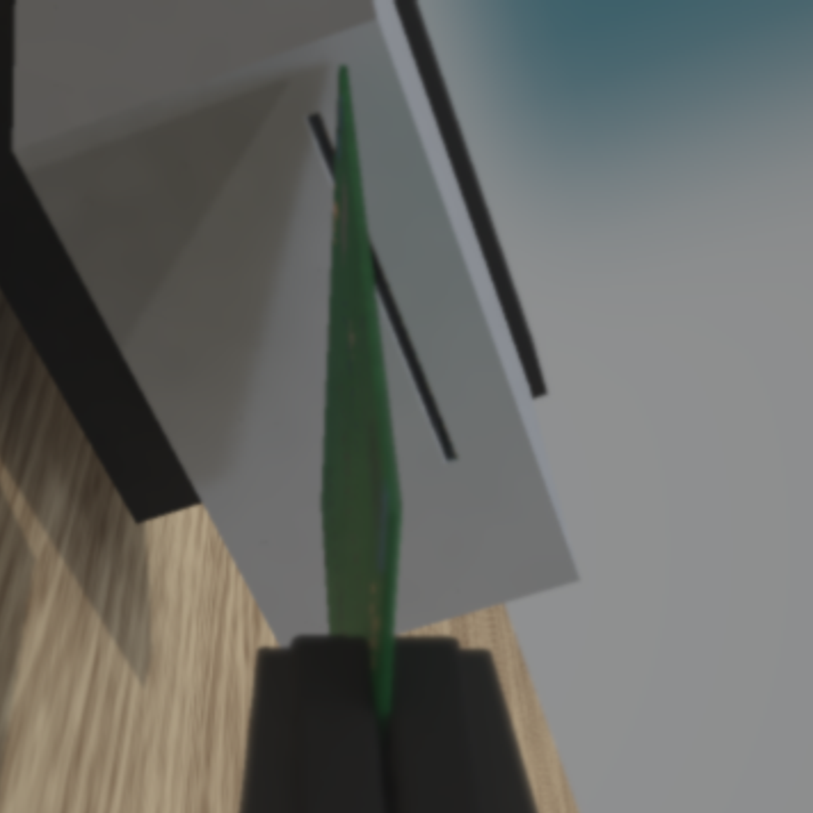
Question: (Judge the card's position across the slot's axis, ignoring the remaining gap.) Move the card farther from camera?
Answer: Yes
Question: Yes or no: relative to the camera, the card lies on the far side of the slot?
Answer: No
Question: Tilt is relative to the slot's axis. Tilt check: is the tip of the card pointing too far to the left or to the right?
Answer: right
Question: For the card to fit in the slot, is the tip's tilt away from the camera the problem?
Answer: Yes
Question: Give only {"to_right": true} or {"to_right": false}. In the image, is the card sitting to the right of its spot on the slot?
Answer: {"to_right": false}
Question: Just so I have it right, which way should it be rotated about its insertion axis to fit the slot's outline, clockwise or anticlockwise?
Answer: Anticlockwise
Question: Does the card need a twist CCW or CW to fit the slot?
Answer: It needs a 21° twist CCW.
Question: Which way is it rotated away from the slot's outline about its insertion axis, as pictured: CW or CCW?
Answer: CW
